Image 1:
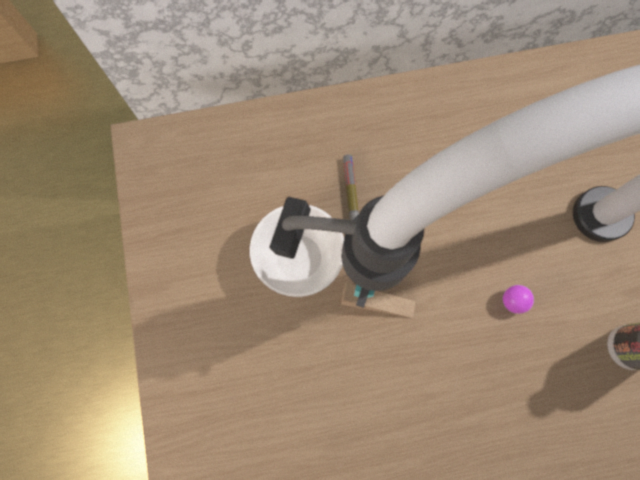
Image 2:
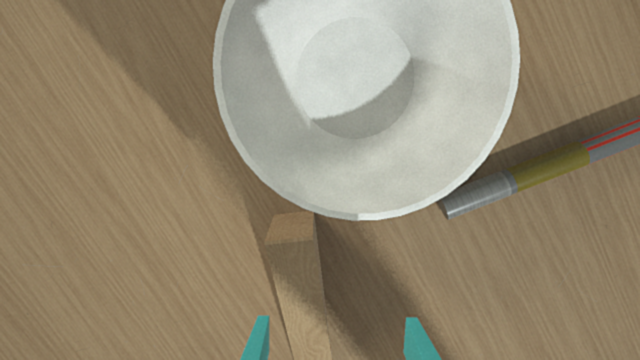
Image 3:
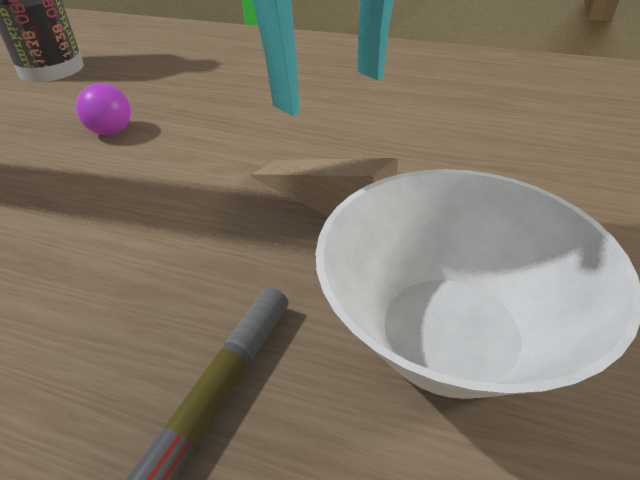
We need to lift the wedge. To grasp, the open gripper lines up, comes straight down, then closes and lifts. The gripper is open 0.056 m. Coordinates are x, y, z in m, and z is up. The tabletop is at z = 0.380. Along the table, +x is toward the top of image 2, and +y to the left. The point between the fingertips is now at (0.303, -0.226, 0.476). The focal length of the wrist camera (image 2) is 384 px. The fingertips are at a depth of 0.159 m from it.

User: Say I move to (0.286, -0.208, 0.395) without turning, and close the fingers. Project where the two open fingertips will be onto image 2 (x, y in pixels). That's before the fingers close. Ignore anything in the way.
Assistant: (258, 280) and (347, 281)

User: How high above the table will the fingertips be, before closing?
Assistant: 0.015 m

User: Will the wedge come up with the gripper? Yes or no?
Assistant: Yes

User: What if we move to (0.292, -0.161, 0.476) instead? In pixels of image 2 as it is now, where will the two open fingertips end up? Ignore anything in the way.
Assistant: (116, 357) and (250, 359)
